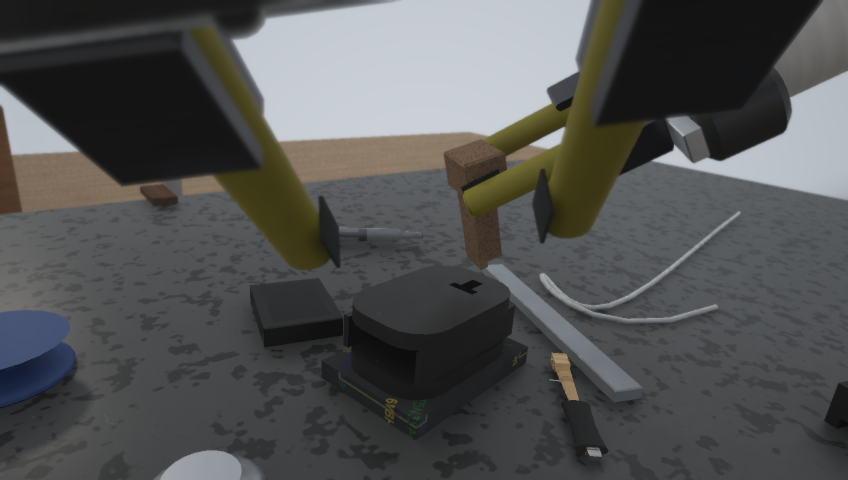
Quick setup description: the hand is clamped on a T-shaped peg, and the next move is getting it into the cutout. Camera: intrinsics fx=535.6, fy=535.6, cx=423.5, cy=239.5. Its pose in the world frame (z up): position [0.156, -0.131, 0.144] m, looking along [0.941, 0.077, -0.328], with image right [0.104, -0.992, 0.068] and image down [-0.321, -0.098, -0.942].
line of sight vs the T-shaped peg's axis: 54°
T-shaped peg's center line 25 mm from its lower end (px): x=481, y=213

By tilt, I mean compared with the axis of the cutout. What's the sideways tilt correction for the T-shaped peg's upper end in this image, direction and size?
Right, 11°

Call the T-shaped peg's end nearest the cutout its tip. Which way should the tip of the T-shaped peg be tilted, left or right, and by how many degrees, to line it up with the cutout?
Left, 11 degrees

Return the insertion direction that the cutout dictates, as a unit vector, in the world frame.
[0.00, 0.00, -1.00]
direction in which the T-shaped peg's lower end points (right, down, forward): [0.16, 0.83, 0.54]

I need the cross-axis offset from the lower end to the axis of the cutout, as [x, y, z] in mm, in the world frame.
[-2.6, 6.7, 0.0]

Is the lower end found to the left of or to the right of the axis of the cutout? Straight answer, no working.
right

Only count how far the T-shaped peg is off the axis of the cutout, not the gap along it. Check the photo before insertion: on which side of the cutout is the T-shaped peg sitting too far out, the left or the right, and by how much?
The right, 6.6 mm
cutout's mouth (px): x=469, y=285

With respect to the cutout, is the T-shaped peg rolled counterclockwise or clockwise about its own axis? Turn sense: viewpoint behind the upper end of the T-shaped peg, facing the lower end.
clockwise

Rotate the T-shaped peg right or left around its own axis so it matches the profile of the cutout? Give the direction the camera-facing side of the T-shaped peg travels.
right
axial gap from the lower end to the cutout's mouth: 0.0142 m

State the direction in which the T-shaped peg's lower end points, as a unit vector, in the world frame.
[0.26, -0.20, -0.94]
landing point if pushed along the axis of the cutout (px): x=483, y=284
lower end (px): x=486, y=257

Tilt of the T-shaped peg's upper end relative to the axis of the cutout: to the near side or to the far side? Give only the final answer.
near side

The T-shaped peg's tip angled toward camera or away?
away
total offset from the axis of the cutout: 0.0072 m
